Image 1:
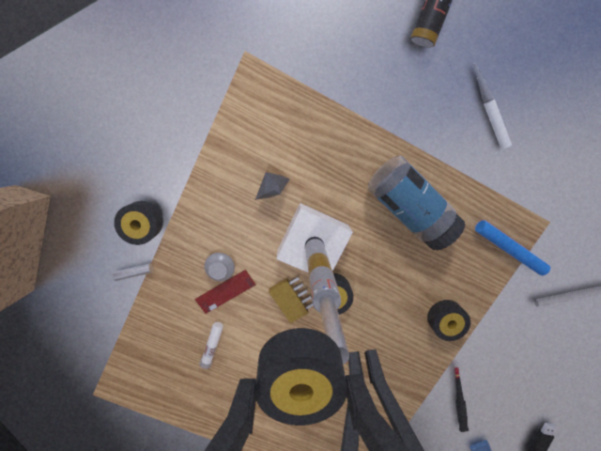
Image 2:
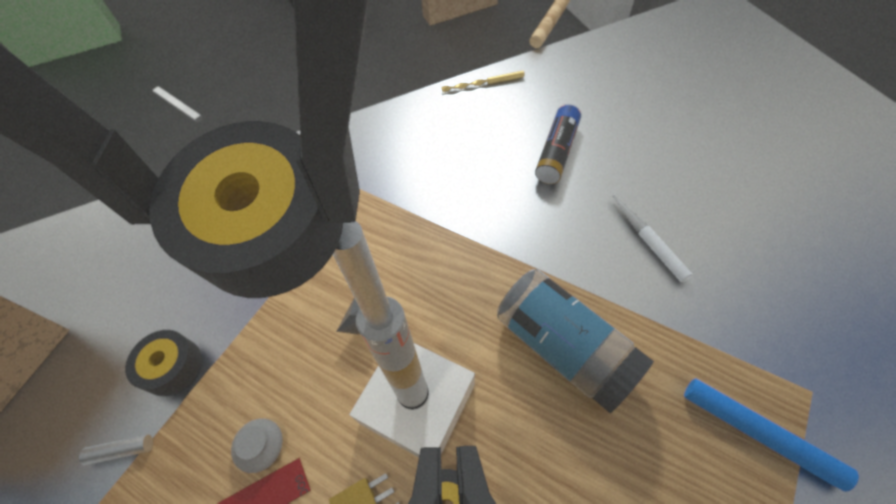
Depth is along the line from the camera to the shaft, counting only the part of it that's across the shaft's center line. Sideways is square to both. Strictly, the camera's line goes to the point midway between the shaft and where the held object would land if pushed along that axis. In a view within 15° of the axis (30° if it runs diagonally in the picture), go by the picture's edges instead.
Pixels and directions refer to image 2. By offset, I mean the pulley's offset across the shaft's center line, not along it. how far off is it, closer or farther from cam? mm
farther, 10.1 mm
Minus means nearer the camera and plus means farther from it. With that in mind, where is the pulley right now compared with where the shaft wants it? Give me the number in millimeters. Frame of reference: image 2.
+10.1 mm
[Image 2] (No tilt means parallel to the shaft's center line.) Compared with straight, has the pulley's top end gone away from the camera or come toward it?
Toward
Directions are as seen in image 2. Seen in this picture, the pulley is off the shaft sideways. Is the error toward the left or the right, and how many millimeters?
Toward the left, 15.1 mm
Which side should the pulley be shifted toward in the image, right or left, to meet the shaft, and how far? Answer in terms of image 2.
Right, 15.1 mm
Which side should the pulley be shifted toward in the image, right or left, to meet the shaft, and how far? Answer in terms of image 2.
Right, 15.1 mm
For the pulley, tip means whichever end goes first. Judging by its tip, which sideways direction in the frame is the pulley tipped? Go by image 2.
Right
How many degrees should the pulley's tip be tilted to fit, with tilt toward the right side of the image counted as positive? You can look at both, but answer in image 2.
-4°
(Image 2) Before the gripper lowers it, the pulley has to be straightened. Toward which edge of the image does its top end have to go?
Right
